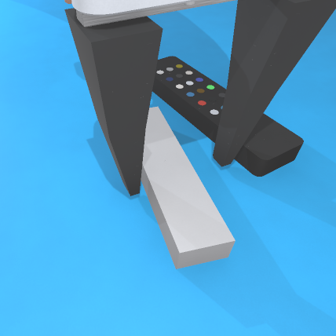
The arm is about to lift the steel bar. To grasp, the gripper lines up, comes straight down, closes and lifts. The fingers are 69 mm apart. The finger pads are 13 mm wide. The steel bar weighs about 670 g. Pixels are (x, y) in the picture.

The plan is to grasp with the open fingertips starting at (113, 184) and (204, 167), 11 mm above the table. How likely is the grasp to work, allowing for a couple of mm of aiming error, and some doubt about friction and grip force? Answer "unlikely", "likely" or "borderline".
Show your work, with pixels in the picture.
Way in: clear.
The fingers overlap it by 8 mm from their tips.
Width at the pads: 33 mm
Once gripped, the pads press on it head-on.
Weight: about 670 g
Center of mass: (165, 172), 4 mm horizontally from the middle of where it's gripped
The pads can hold that.
Answer: likely
